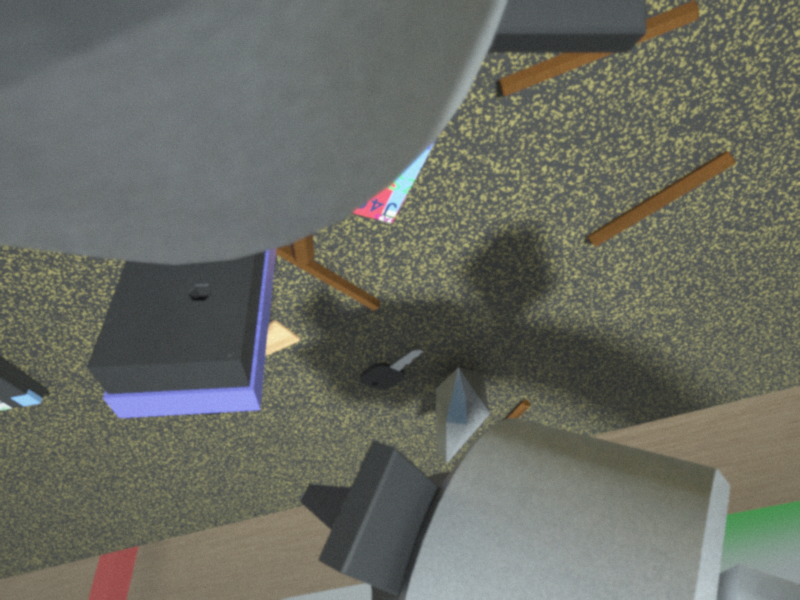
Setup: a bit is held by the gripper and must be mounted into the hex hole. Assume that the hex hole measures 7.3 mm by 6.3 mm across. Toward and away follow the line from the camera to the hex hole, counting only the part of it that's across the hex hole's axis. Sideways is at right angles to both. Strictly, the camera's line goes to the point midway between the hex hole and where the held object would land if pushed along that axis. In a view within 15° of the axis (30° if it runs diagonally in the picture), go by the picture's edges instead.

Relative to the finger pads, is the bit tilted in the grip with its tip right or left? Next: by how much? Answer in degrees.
2 degrees left
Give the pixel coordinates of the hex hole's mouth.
(200, 292)
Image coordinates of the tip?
(303, 257)
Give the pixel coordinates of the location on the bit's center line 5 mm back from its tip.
(302, 245)
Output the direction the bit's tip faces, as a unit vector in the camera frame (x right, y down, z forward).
[-0.04, 0.64, 0.77]
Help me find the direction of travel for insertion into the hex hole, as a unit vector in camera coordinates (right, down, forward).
[-0.04, 0.65, 0.76]
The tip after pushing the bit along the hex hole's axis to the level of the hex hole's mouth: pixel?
(308, 290)
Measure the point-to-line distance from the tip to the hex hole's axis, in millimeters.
34
